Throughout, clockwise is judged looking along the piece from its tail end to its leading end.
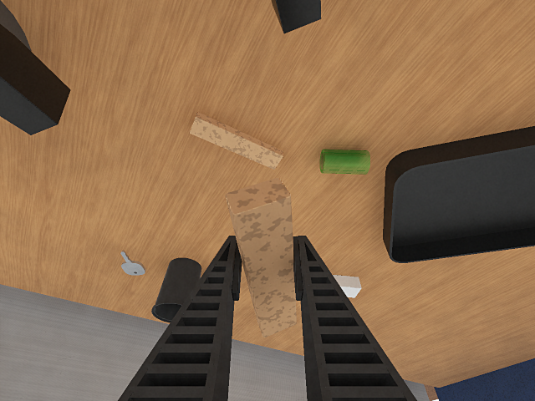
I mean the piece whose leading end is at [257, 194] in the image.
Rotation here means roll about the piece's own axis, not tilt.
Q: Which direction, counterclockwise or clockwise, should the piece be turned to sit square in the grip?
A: counterclockwise
